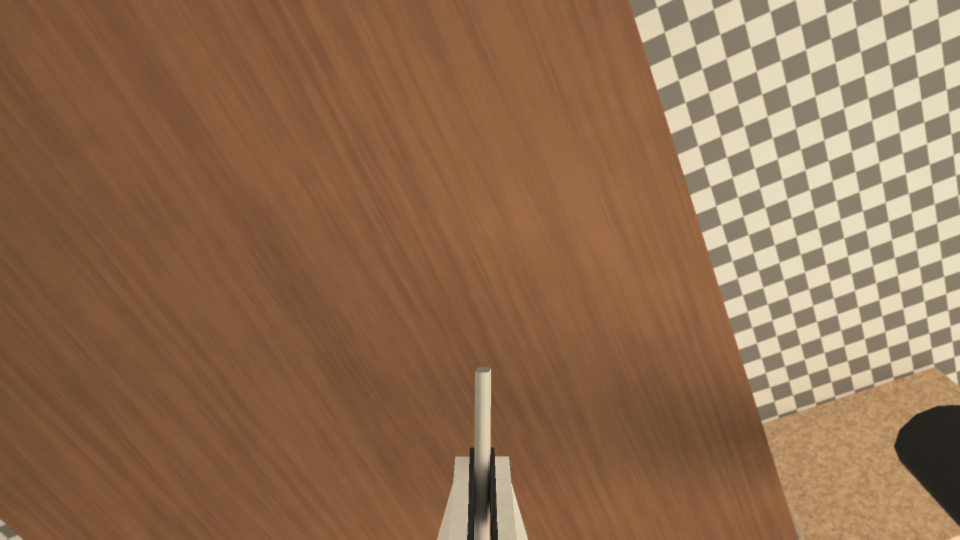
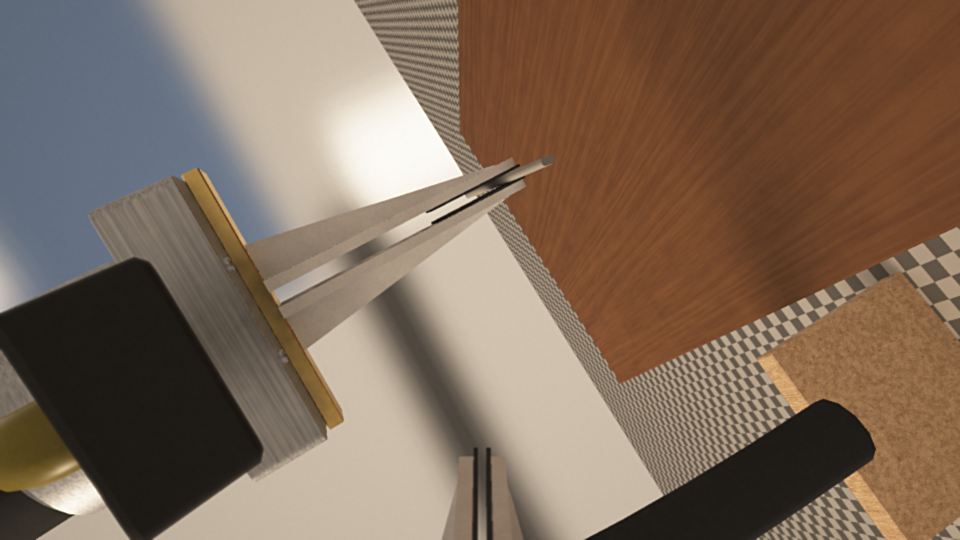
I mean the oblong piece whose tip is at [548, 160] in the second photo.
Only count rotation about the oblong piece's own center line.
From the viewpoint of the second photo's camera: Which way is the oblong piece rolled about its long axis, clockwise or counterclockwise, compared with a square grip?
clockwise

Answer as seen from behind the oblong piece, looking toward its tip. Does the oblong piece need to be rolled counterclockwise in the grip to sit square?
no
